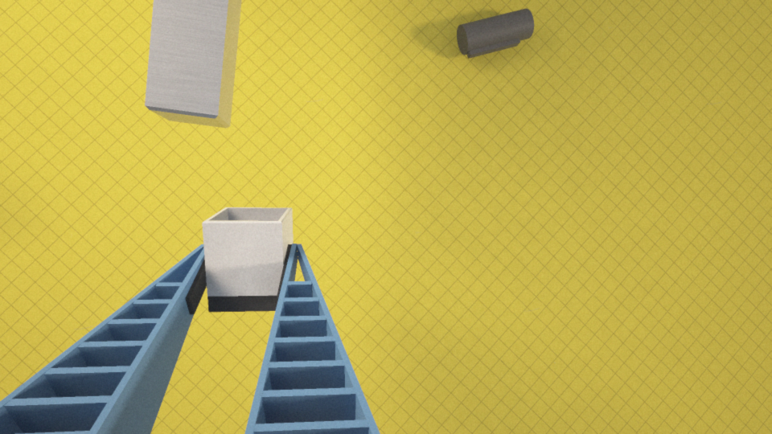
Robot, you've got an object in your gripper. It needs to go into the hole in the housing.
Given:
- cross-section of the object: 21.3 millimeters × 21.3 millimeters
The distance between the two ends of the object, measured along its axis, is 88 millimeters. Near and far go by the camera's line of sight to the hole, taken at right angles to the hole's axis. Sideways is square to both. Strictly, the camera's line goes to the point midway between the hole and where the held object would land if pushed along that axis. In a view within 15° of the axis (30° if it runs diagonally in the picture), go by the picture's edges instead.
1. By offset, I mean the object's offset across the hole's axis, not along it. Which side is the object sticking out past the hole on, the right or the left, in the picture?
left

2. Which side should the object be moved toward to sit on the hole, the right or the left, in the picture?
right

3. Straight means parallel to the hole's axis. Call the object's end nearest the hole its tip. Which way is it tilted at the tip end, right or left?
left

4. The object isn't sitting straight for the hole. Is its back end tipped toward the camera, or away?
Away

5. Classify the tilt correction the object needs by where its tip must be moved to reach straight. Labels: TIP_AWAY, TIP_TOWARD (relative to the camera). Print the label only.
TIP_AWAY
